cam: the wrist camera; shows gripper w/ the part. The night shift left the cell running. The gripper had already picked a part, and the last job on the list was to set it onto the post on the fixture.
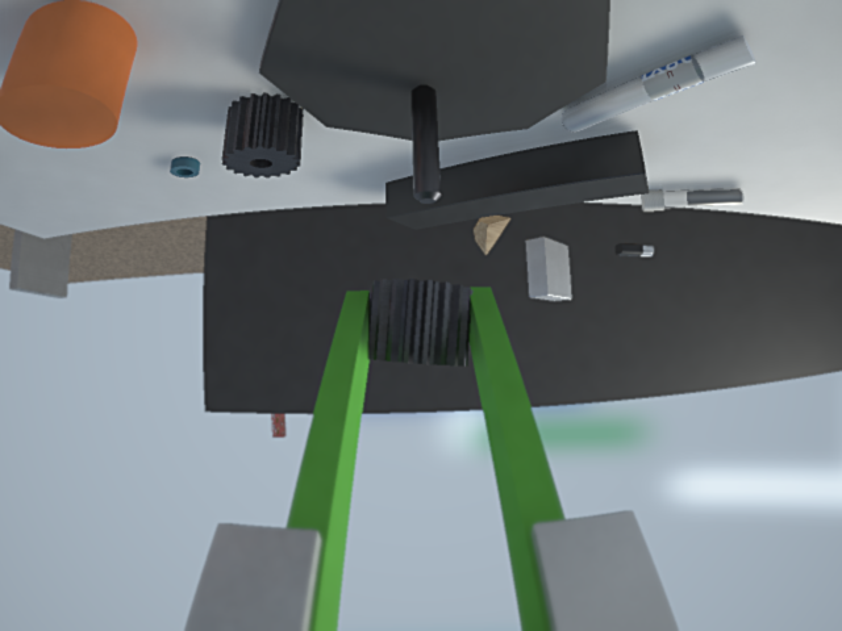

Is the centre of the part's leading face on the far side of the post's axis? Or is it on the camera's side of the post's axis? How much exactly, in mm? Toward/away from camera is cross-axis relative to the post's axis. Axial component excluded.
1 mm to the far side
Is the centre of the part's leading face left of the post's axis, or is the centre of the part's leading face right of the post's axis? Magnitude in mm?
3 mm left
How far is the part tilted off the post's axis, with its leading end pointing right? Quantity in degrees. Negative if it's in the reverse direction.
6
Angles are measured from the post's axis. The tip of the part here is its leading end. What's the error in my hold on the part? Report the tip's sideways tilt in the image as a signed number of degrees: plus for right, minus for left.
6°
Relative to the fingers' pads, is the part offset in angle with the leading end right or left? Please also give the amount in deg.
6° right
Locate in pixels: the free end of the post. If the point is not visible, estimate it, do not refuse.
(427, 201)
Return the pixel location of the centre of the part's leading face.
(422, 287)
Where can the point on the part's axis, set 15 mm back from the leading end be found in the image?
(418, 334)
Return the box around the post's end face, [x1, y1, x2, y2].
[419, 198, 435, 203]
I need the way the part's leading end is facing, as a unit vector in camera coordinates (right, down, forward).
[0.07, -0.99, 0.08]
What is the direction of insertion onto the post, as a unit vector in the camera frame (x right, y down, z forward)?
[-0.03, -1.00, 0.08]
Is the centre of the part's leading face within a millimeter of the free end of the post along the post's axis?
no
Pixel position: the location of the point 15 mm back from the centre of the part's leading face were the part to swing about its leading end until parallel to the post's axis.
(423, 334)
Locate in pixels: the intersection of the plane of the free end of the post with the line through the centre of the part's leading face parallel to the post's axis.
(419, 202)
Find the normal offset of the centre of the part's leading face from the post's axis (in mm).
3
